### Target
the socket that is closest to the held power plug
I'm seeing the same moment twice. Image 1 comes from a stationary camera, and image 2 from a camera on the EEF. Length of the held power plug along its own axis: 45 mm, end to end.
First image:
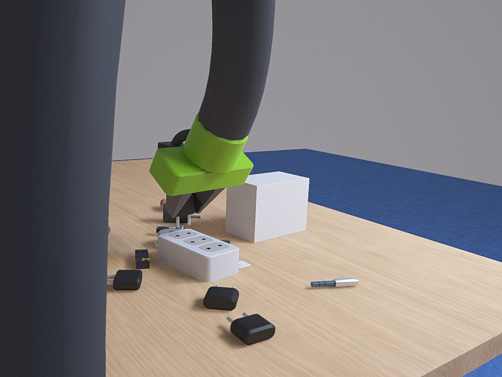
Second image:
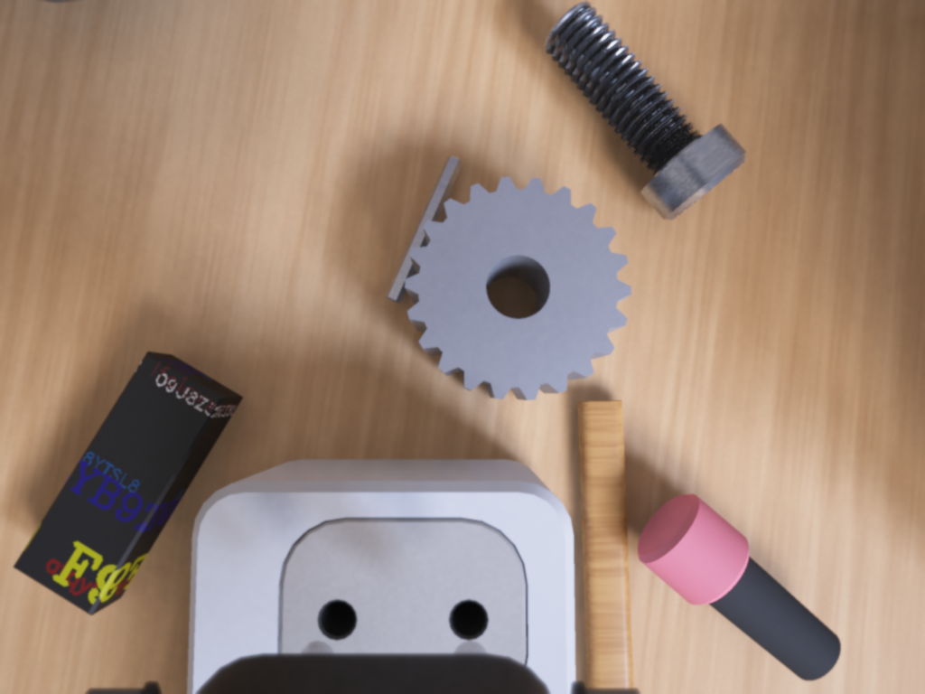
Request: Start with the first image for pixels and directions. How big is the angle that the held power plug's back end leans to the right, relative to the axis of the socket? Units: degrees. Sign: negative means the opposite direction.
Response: 0.1

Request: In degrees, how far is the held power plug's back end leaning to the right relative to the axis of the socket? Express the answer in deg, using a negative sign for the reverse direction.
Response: 0.1
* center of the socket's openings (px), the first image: (183, 234)
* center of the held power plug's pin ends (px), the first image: (183, 225)
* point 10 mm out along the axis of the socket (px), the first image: (183, 227)
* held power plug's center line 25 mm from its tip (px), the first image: (183, 207)
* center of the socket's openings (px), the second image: (403, 619)
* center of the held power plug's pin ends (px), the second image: (394, 657)
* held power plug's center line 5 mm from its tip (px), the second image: (389, 675)
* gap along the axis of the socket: 12 mm
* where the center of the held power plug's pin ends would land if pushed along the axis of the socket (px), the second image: (403, 621)
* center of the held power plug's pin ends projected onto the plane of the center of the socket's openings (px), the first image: (183, 234)

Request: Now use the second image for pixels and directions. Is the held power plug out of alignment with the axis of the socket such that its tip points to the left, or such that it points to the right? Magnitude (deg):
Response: left, 0.1°
